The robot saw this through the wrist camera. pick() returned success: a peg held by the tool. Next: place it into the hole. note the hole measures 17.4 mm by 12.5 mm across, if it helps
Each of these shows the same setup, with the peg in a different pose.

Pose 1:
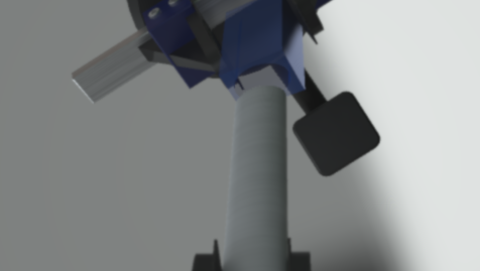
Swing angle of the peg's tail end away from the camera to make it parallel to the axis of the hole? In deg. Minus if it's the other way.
0
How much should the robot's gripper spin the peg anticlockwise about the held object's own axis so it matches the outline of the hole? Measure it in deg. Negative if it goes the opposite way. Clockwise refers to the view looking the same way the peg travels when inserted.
0
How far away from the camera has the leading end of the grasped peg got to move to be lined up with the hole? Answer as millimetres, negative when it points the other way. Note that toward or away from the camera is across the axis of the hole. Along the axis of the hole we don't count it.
+1.0
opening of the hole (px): (262, 82)

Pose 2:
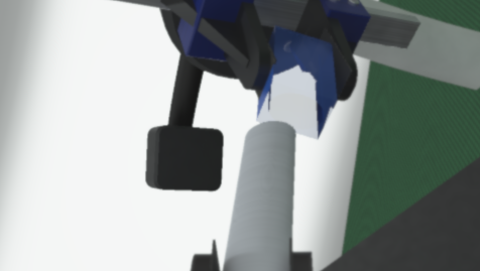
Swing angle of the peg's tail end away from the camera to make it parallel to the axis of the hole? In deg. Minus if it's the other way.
+7
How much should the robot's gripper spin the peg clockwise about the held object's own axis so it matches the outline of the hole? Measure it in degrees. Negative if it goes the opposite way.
+34
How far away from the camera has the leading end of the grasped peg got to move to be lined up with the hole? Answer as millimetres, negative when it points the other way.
-1.0
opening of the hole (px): (296, 111)

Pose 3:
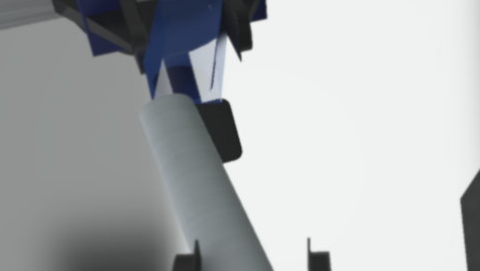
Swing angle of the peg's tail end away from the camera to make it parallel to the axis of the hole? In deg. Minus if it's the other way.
+6
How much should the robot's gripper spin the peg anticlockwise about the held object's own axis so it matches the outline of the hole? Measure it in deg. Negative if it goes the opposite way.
0
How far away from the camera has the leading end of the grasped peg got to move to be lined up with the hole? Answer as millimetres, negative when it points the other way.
-1.1
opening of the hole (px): (183, 83)

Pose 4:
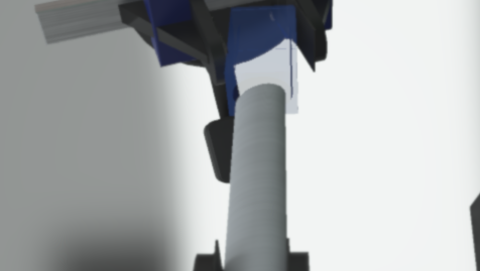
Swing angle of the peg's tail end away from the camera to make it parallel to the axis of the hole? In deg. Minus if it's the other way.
0
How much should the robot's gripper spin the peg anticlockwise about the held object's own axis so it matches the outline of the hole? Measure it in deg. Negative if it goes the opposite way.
-30
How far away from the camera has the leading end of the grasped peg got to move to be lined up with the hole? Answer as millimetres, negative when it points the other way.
+1.8
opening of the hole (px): (262, 94)

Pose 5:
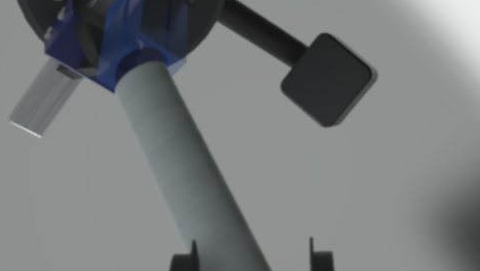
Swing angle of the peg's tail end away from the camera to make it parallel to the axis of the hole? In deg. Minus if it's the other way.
-6
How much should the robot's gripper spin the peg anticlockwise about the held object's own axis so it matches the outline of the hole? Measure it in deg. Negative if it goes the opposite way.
+20
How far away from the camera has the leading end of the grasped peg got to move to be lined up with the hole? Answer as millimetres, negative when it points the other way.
+4.6
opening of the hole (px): (141, 70)

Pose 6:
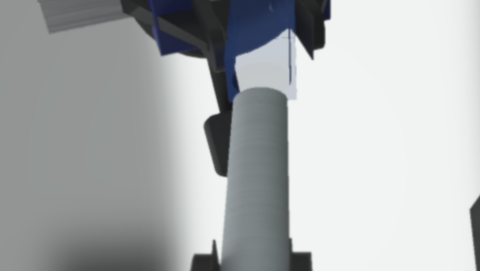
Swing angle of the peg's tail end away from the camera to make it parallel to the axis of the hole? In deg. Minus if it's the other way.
0
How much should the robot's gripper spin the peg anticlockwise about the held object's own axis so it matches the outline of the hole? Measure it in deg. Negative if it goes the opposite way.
0
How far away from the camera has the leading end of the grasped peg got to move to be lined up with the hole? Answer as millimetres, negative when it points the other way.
0.0
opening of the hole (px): (261, 80)
